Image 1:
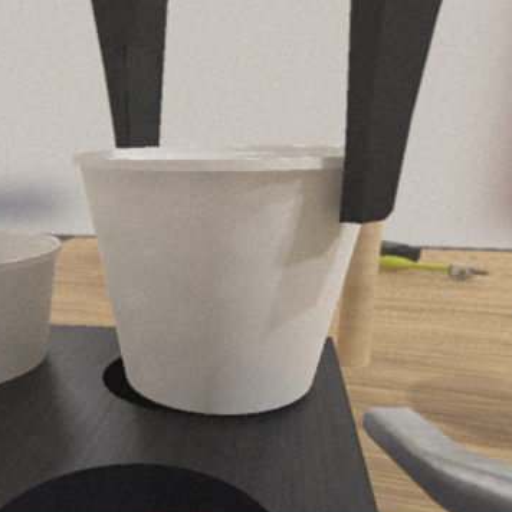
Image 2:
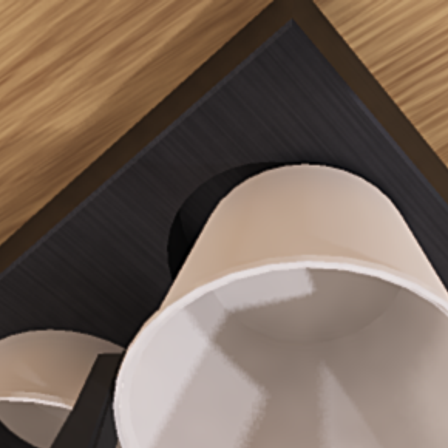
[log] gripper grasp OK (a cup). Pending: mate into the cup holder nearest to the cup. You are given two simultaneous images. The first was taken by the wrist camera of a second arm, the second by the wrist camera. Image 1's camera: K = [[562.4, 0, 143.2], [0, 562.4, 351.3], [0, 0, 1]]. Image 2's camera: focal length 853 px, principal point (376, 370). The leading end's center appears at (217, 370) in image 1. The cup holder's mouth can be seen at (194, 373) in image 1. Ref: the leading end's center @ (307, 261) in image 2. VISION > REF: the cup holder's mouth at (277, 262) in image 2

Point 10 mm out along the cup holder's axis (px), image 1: (194, 340)
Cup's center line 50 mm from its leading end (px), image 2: (311, 396)
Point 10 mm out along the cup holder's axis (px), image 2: (275, 284)
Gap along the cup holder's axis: 2.4 mm
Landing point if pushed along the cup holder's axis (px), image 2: (307, 255)
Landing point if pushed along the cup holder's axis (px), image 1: (217, 379)
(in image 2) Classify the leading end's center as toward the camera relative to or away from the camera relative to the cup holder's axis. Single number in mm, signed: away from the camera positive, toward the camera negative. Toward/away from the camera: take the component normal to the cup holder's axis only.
-2.5
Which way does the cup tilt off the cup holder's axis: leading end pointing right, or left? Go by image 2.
Left
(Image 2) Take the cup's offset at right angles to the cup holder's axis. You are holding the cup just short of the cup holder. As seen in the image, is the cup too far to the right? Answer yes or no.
Yes
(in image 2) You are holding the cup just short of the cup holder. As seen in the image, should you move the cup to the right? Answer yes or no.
No
